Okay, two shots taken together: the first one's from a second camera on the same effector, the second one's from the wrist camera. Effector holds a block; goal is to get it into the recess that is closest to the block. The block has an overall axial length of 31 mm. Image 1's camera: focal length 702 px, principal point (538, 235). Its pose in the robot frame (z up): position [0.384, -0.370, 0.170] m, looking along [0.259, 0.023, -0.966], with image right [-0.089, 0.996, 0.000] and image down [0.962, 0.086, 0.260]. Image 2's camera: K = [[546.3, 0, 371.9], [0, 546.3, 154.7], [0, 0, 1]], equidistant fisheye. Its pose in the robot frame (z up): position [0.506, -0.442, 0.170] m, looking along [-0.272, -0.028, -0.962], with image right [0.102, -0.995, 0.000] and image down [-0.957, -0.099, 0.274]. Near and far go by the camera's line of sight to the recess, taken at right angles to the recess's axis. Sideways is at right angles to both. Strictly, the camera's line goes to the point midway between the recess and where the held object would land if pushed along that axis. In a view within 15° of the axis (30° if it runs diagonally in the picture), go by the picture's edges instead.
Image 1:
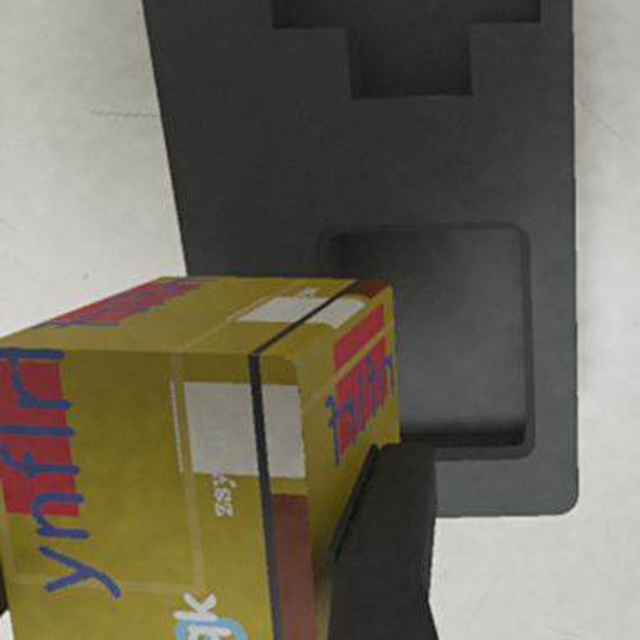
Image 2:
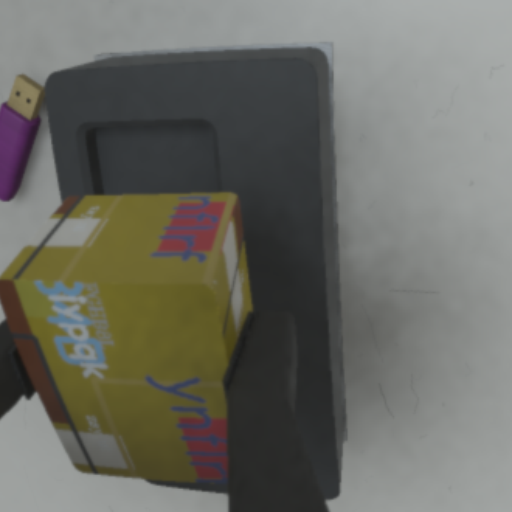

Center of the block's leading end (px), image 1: (282, 427)
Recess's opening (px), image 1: (429, 348)
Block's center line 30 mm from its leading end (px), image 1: (156, 549)
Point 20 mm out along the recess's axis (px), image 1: (412, 395)
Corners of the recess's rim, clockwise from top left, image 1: (323, 235), (519, 231), (526, 451), (347, 455)
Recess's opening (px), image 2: (152, 213)
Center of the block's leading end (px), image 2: (165, 295)
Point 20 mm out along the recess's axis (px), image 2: (123, 244)
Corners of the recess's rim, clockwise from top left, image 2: (80, 129), (209, 126), (228, 293), (109, 286)
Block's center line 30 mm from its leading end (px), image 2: (130, 394)
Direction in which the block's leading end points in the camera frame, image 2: [-0.11, -0.35, 0.93]
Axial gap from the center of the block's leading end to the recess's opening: 37 mm
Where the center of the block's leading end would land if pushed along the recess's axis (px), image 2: (211, 227)
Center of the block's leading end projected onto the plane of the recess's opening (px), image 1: (345, 332)

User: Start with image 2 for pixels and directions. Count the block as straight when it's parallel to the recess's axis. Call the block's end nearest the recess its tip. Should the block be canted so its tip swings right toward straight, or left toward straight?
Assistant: Right

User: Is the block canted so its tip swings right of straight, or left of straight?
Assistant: Left

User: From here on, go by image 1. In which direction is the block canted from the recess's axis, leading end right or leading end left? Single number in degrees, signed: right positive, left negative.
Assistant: 7

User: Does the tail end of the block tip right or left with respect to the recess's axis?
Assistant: Left
